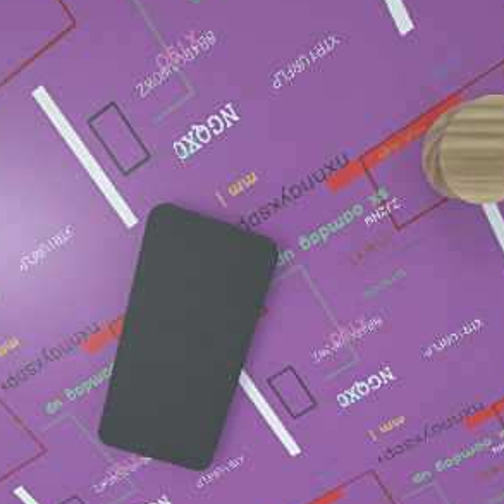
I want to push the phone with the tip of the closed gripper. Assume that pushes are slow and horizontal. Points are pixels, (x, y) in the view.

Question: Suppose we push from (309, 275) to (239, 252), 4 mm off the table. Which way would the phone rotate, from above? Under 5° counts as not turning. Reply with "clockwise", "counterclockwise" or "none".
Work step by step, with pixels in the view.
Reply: In the view, it goes mostly left.
The center of mass is at (184, 347).
The push's line passes above the center of mass.
Pushing left, above the center of mass, turns it counterclockwise.
Answer: counterclockwise
